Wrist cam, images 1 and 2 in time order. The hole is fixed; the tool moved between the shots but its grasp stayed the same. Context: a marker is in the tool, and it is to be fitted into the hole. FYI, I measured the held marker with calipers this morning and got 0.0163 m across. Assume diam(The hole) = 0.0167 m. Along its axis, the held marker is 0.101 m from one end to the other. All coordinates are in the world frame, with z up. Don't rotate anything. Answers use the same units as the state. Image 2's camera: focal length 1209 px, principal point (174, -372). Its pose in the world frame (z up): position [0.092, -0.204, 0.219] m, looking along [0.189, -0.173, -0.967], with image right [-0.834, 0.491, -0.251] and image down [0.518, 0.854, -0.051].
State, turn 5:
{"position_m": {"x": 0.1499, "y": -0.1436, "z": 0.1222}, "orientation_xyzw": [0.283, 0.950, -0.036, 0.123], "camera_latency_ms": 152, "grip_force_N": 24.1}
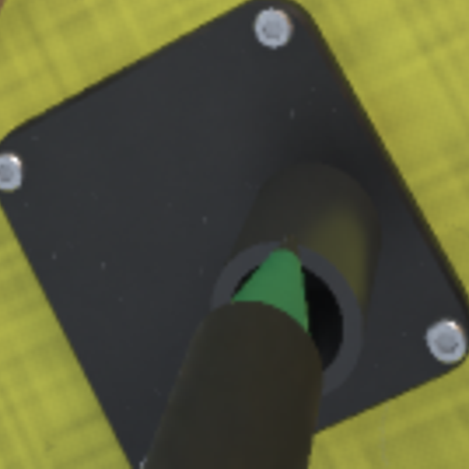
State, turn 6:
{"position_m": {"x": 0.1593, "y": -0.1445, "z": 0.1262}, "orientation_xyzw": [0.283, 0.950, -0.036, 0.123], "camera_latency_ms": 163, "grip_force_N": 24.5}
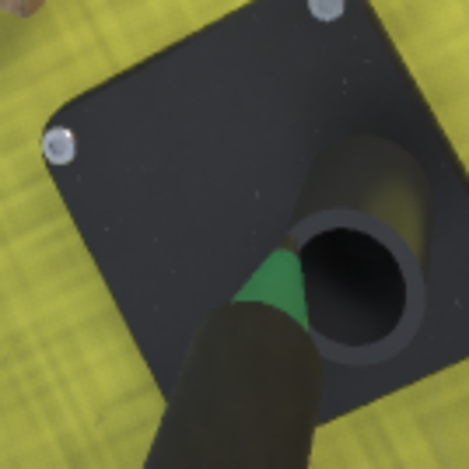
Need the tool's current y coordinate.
-0.1445 m

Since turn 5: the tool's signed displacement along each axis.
{"x": 0.0094, "y": -0.0009, "z": 0.0040}
